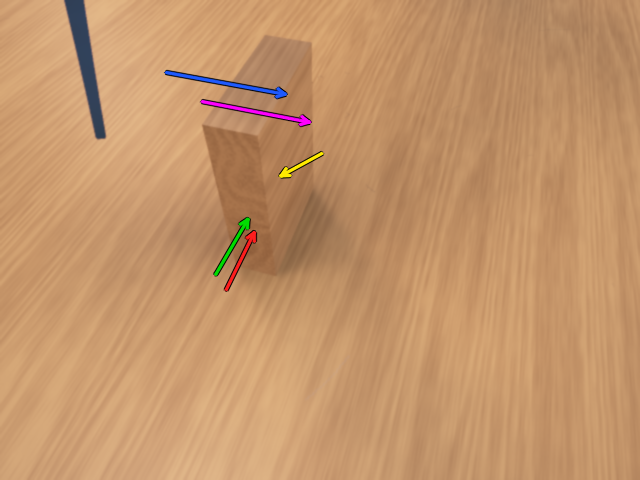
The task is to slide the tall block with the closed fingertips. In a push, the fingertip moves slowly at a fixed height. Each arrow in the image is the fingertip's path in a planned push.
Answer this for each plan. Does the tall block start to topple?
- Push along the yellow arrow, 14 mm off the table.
No.
